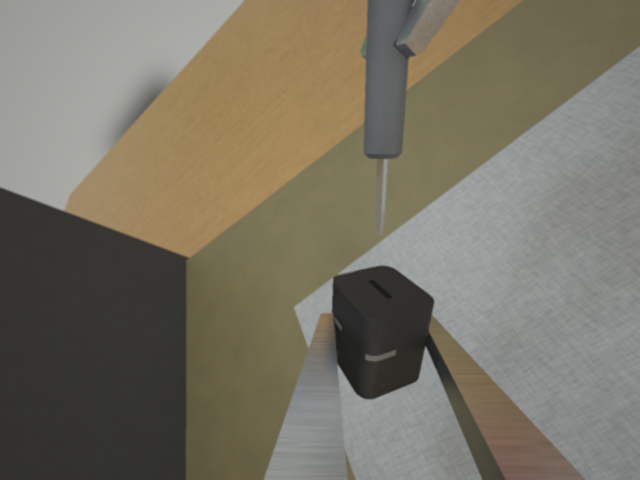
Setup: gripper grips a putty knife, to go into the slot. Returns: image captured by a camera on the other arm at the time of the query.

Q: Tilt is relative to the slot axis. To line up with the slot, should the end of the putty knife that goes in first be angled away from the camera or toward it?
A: away
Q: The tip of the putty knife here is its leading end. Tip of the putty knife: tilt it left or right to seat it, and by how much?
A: Left by 3°
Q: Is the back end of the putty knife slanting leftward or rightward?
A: It slants leftward.
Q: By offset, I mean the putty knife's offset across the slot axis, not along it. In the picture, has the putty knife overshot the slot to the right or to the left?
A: It has overshot to the left.
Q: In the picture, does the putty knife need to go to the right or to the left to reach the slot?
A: It needs to go to the right.
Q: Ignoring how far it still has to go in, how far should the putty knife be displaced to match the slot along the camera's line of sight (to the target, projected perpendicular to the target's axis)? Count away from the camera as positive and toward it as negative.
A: -1.5 mm
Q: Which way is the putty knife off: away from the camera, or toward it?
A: away
